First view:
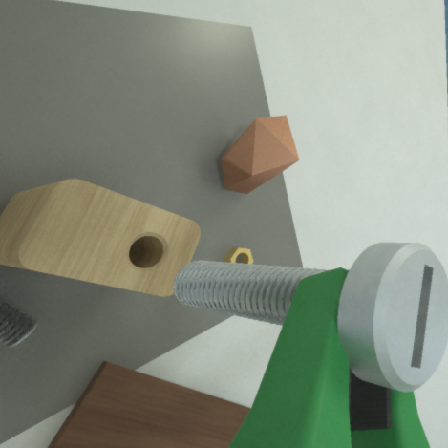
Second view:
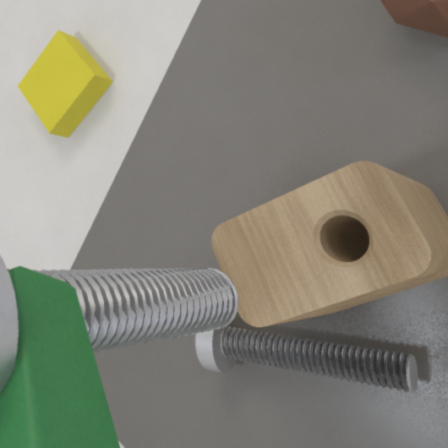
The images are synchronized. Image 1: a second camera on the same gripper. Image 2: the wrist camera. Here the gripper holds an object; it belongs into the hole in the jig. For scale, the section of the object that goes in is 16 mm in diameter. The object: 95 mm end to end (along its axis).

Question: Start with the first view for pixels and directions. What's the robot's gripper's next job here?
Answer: Shift the object 11 mm up in the image and 17 mm farther from the camera. Then slide it straight in.
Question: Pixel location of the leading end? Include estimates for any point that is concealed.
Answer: [194, 282]
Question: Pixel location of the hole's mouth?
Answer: [148, 252]
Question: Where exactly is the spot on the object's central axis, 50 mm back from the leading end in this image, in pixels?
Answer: [285, 295]
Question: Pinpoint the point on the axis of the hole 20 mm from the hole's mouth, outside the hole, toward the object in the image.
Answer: [166, 253]
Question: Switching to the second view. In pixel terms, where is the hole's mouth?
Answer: [342, 238]
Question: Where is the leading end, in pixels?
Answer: [211, 298]
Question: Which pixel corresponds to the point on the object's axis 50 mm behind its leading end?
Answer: [91, 309]
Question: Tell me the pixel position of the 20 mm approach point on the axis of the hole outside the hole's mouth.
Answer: [323, 236]
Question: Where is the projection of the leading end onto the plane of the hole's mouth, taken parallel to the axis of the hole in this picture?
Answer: [320, 287]
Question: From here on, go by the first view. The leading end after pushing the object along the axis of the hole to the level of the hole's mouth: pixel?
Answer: [106, 270]
